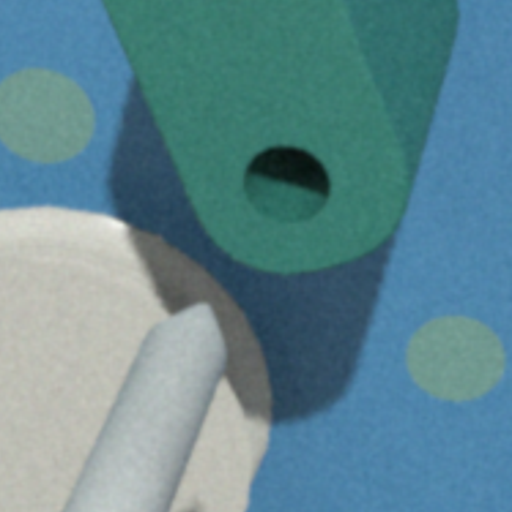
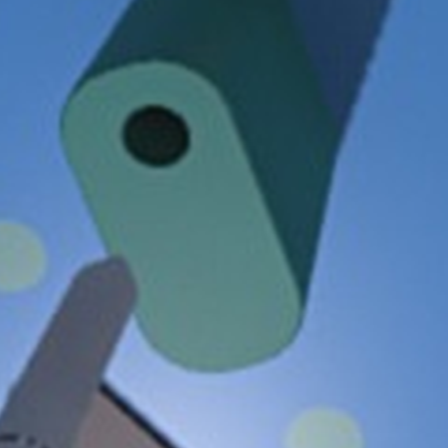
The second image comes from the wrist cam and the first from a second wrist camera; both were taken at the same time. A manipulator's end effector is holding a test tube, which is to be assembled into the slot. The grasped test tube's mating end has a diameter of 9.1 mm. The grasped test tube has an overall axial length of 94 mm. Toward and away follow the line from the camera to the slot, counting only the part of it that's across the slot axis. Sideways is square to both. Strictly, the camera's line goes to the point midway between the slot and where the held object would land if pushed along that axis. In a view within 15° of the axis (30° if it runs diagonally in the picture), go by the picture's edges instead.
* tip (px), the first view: (202, 311)
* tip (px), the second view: (119, 262)
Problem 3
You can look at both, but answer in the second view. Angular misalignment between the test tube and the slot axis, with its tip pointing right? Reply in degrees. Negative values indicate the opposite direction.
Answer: 1
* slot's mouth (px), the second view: (156, 136)
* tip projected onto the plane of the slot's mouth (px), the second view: (171, 148)
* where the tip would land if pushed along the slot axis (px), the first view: (268, 170)
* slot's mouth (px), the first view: (287, 184)
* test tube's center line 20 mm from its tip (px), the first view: (156, 419)
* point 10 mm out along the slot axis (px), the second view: (142, 164)
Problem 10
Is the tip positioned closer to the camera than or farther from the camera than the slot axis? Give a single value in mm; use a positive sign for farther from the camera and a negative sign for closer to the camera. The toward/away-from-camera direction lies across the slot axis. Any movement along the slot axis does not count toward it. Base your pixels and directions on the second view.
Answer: 1
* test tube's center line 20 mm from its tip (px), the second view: (80, 339)
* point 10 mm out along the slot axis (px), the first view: (271, 220)
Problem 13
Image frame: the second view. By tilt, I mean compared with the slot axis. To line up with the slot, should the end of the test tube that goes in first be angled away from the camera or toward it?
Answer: toward
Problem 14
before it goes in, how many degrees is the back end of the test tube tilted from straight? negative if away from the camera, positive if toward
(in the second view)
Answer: +2°
